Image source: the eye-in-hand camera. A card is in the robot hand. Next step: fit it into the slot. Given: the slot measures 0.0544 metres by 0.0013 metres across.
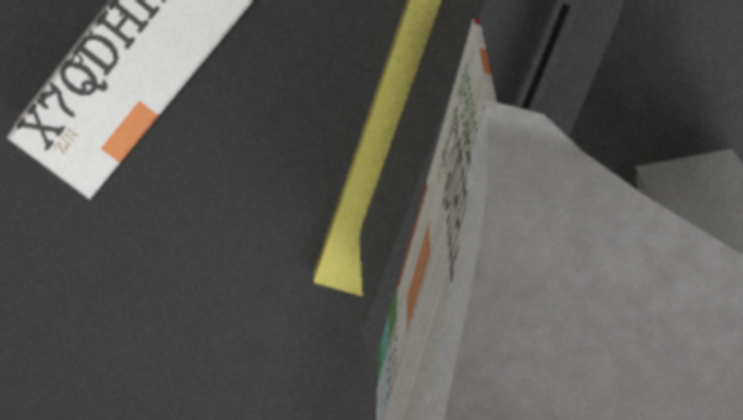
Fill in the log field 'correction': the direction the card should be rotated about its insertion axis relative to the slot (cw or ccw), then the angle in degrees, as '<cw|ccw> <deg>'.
cw 4
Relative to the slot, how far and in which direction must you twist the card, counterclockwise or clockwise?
Twist it 4° clockwise.
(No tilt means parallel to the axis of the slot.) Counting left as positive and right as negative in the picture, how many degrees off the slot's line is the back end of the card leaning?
2°
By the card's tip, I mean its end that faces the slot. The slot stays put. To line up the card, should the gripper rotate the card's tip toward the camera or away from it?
Rotate the tip 3° toward the camera.
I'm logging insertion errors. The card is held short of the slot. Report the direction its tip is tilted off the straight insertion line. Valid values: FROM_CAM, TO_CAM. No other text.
FROM_CAM
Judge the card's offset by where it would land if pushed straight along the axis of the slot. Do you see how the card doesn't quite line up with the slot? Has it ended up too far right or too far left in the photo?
It's ended up too far left.
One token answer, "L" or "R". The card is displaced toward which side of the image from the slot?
L
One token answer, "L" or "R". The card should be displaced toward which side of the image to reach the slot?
R
